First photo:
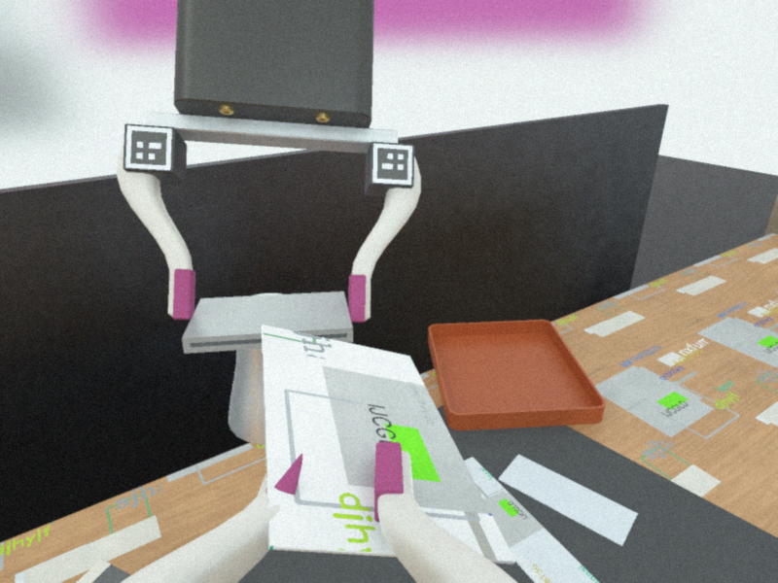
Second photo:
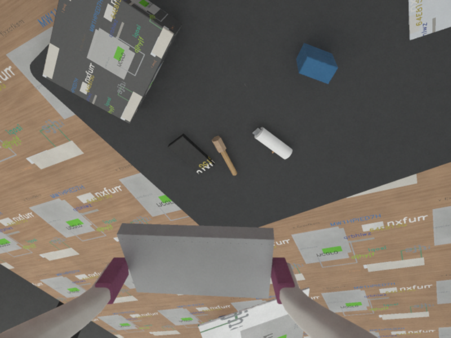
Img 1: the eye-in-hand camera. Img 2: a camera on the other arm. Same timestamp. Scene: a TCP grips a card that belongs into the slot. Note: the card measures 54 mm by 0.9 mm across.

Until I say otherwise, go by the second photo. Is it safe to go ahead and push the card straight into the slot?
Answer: Not yet. Tilt the card's rear end 4° left and 4° toward the camera, pivoting on its tip. Twist it 20° counterclockwise, as seen from its rear end. Shift the card 23.6 mm left and 4.0 mm away from the camera. Then push it straight in.
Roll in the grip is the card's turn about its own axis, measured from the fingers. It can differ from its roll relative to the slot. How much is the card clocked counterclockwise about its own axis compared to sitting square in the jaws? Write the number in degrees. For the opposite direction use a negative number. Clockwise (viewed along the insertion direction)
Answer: -21
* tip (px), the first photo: (339, 342)
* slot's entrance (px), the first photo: (270, 340)
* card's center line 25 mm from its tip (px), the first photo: (351, 382)
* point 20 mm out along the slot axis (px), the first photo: (267, 367)
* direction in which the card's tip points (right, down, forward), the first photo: [-0.23, -0.41, 0.88]
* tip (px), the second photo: (255, 306)
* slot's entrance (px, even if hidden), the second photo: (202, 289)
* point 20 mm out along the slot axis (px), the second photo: (205, 313)
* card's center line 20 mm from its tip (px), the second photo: (256, 325)
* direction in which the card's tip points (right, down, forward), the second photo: [-0.10, -0.77, -0.64]
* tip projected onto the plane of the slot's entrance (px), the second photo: (255, 295)
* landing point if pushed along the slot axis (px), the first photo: (337, 331)
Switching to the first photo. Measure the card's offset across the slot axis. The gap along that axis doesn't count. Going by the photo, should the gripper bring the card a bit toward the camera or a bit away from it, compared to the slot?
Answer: A bit away from the camera, 2.2 mm.
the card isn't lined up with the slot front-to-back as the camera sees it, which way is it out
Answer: forward, toward the camera
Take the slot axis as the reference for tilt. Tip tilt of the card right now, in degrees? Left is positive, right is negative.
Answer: +4°
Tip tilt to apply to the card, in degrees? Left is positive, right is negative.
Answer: -4°
